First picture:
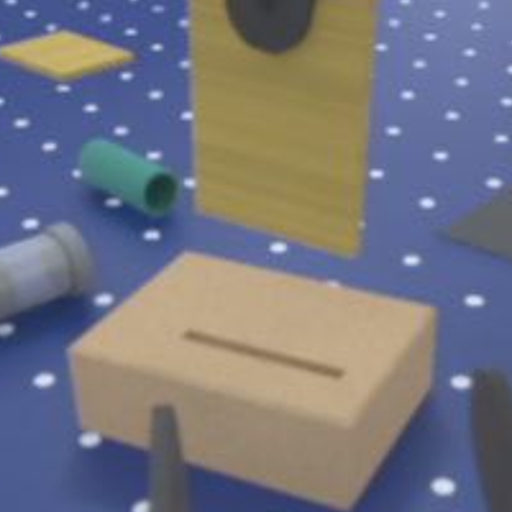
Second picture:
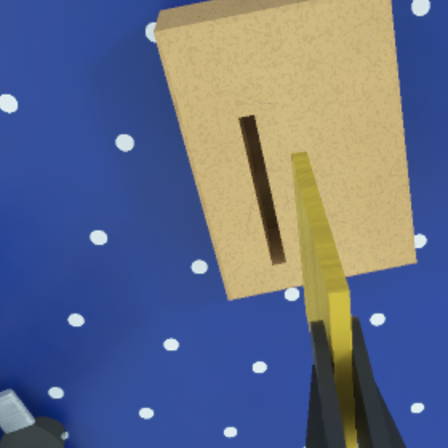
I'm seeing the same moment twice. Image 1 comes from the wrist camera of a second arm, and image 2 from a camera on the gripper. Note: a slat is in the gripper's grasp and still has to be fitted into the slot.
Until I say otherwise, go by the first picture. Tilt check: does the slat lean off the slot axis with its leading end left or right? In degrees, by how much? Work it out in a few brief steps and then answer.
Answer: Leading end at (274, 231)
30 mm back along its center line: (276, 105)
If it were straight, that would be at (271, 105)
The difference has a component of 5.1 px right
At about 4.65 px/mm, that's 5.1 / 4.65 = 1.1 mm
Its rear end leans asin(1.1 / 30) = 2° that way, so its leading end points left
Final answer: left, 2°
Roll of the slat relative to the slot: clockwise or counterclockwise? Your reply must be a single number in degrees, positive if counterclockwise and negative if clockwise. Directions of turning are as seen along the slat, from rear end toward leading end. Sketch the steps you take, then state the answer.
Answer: Across its leading end, its midline runs from (199, 209) to (355, 256)
Matched to the slot, that would run from (194, 212) to (359, 252)
So it's rolled about 5° clockwise
Final answer: -5
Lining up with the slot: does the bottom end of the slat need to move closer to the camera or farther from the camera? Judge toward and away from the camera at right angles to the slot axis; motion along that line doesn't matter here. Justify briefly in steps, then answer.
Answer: The first picture: leading end at (274, 231), slot at (261, 353)
The second picture: leading end at (306, 237), slot at (263, 194)
Let g be the gap along the axis, d the offset away from the first picture's camera, and s the offset to the right in the first picture
s ≈ 4.2 mm
In the first picture it looks 28.2 mm out along the axis: 0.84 g + 0.55 d - 0.01 s = 28.2
In the second picture it looks 8.7 mm across the axis (right is positive): 0.84 d + 0.55 s = 8.7
Solving: g = 28.6 mm, d = 7.6 mm
Final answer: closer
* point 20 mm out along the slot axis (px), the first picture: (258, 281)
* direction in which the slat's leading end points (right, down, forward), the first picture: [-0.03, 0.81, 0.59]
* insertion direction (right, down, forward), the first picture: [0.00, 0.81, 0.59]
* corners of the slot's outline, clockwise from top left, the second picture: (238, 117), (254, 114), (286, 262), (272, 265)
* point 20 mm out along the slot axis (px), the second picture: (268, 227)
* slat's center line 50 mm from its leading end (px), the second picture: (338, 368)
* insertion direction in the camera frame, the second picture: [-0.11, -0.57, 0.82]
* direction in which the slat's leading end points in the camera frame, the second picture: [-0.13, -0.59, 0.80]
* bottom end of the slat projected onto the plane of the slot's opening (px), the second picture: (295, 188)
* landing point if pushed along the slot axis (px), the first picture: (277, 336)
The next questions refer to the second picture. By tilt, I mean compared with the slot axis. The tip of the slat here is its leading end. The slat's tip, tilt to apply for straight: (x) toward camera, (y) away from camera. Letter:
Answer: y
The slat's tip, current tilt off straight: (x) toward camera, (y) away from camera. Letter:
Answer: x
